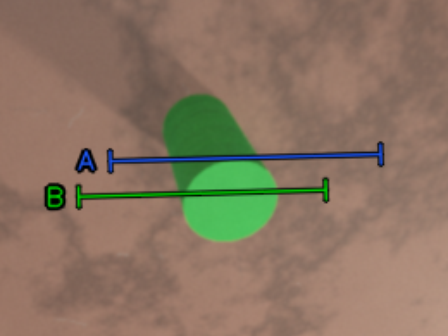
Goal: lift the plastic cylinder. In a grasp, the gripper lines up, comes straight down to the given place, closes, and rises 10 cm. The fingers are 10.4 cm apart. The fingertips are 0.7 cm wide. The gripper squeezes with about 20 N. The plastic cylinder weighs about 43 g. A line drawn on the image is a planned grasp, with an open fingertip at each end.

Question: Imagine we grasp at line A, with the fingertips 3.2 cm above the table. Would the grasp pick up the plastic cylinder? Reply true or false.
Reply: true
